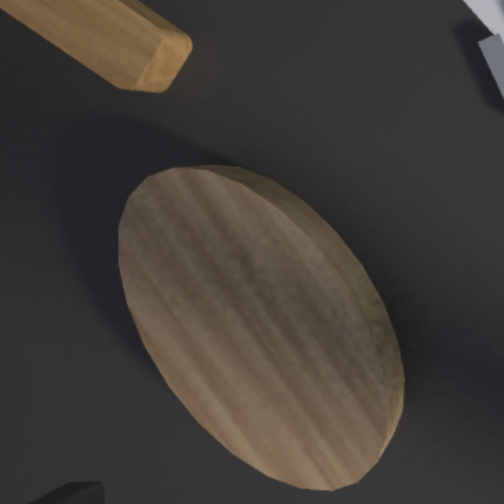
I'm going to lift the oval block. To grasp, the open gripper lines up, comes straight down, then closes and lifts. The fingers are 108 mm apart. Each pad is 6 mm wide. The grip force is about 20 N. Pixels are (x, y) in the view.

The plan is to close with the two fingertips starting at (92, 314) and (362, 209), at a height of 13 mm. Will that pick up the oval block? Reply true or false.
true
